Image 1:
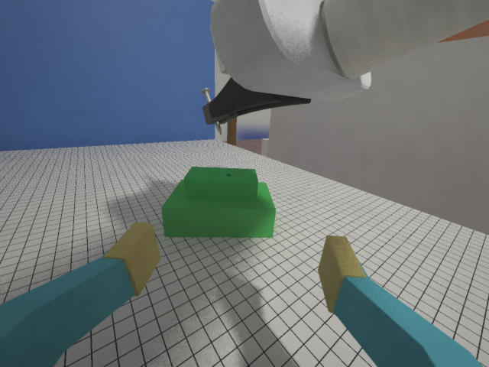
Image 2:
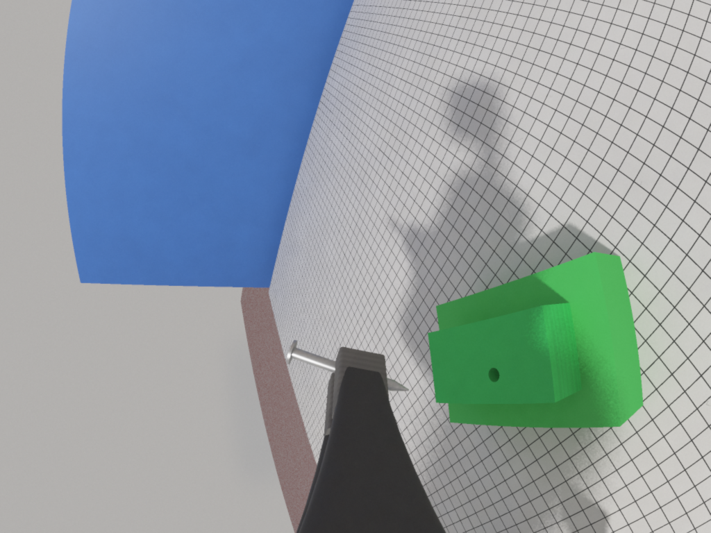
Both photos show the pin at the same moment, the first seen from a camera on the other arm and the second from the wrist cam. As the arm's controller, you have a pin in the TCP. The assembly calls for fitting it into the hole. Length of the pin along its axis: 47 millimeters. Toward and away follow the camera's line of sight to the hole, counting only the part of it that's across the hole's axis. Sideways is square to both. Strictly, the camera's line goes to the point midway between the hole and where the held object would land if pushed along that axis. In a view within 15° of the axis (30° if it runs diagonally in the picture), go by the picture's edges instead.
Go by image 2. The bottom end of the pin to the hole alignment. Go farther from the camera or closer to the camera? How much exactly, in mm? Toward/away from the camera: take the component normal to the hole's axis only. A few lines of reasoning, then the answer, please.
Image 2: tip at (408, 390), hole at (493, 374)
Image 1: tip at (221, 135), hole at (228, 175)
Let g be the gap along the axis, d the offset away from image 2's camera, and s the offset downward in image 2
s ≈ -1.5 mm
In image 2 it looks 32.6 mm out along the axis: 0.67 g + 0.74 d + 0.01 s = 32.6
In image 1 it looks 38.5 mm out along the axis: 0.94 g - 0.03 d - 0.33 s = 38.5
Solving: g = 40.7 mm, d = 7.3 mm
Answer: closer, 7.3 mm
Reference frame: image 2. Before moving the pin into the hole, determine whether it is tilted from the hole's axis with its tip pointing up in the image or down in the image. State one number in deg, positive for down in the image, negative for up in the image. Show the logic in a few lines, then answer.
Tip at (408, 390)
30 mm back along its center line: (333, 366)
If it were straight, that would be at (336, 402)
The difference has a component of 37.0 px up in the image
At about 2.74 px/mm, that's 37.0 / 2.74 = 13.5 mm
Its back end leans asin(13.5 / 30) = 27° that way, so its tip points down in the image
Answer: 27
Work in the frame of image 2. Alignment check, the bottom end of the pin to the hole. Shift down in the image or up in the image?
down
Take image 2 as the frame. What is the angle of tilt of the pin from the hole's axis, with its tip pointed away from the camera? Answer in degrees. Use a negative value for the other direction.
-21
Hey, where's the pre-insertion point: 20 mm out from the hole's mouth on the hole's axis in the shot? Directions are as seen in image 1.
(228, 156)
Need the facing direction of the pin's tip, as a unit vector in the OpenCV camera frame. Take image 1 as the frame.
[0.34, 0.94, -0.05]
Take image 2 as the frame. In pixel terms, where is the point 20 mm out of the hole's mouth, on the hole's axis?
(461, 383)
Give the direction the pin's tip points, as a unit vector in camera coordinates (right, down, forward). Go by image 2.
[0.95, 0.31, -0.04]
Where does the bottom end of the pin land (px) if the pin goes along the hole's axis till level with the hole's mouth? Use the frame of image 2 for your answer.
(481, 374)
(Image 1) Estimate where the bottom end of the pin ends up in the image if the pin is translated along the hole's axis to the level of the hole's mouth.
(221, 174)
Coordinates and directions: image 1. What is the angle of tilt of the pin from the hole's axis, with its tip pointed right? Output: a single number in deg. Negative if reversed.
20
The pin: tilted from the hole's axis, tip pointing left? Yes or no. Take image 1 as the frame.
no
